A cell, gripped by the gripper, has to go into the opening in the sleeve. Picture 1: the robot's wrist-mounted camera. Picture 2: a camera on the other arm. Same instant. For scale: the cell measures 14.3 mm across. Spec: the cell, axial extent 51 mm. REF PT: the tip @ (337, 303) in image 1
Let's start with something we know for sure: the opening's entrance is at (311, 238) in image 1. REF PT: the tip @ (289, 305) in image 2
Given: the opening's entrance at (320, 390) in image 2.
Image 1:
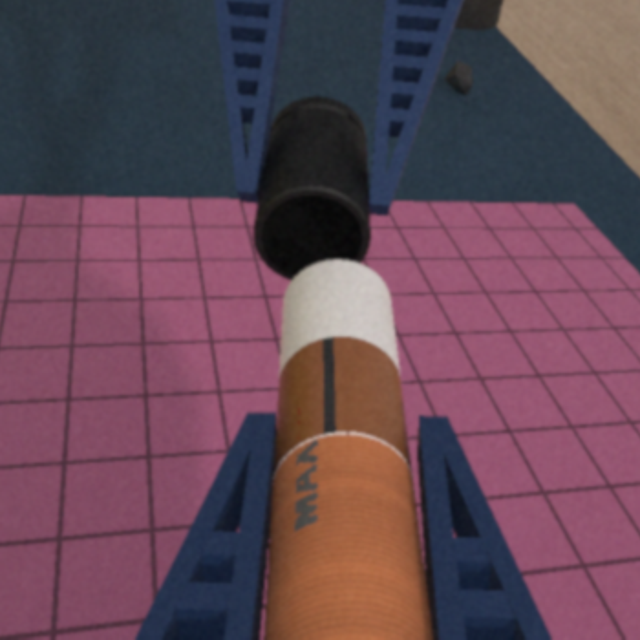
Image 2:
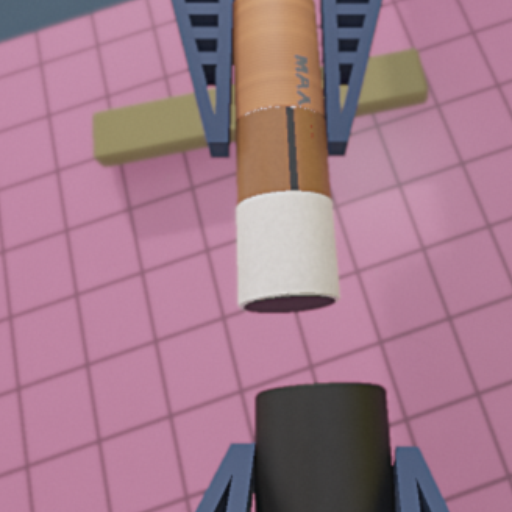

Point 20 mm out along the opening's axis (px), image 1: (305, 342)
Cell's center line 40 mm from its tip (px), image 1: (347, 615)
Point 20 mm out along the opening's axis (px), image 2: (314, 240)
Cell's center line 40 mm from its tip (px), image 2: (277, 57)
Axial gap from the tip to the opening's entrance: 11.4 mm
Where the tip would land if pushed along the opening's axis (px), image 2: (291, 393)
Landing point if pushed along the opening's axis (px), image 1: (337, 248)
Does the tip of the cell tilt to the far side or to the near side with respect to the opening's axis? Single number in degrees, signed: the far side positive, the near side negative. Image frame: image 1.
3
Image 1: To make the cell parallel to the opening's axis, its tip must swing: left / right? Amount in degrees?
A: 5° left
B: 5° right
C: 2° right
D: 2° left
C
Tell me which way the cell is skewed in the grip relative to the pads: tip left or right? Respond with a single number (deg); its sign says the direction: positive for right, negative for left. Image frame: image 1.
-2
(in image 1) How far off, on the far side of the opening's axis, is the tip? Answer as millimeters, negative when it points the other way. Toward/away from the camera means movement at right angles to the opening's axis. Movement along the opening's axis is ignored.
1.6
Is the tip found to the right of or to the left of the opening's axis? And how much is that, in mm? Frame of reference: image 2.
Left, 3.8 mm
